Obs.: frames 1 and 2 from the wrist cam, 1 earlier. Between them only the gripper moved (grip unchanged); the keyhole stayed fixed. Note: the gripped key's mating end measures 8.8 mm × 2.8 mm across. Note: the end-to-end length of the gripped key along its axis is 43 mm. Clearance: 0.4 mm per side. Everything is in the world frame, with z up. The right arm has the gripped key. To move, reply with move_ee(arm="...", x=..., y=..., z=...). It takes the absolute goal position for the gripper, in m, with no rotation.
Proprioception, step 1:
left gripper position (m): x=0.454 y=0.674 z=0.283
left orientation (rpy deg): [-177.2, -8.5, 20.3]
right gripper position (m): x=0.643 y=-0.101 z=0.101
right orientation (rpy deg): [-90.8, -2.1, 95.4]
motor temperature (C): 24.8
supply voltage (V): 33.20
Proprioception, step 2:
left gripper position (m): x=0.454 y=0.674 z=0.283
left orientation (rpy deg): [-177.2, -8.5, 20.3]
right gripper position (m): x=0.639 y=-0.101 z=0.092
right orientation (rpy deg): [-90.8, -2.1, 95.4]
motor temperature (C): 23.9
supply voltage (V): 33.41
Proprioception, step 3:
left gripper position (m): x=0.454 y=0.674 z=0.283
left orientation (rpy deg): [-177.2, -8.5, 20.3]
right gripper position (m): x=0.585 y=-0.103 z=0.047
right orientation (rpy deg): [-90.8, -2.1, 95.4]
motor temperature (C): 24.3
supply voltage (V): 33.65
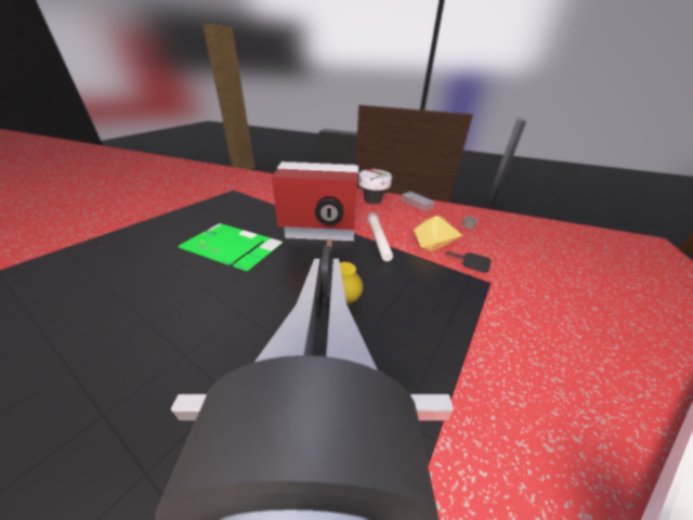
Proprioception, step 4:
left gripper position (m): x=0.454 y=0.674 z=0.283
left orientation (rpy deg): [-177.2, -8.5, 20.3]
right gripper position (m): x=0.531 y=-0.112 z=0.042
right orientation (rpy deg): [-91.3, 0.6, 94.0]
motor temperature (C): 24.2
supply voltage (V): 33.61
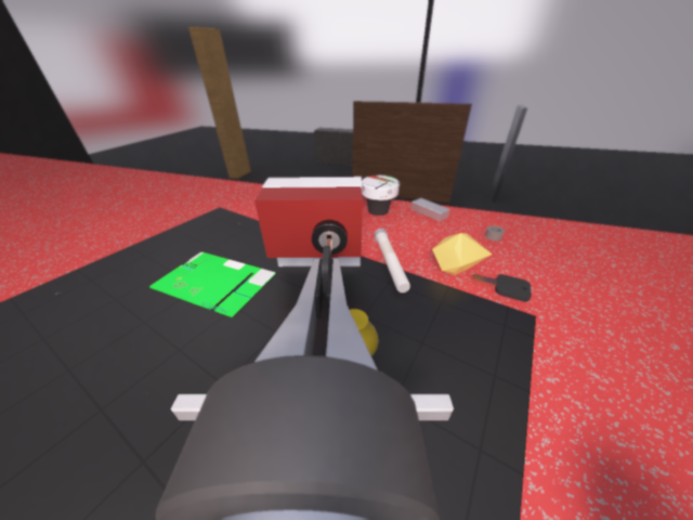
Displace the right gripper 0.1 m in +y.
move_ee(arm="right", x=0.531, y=-0.012, z=0.042)
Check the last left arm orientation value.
[-177.2, -8.5, 20.3]
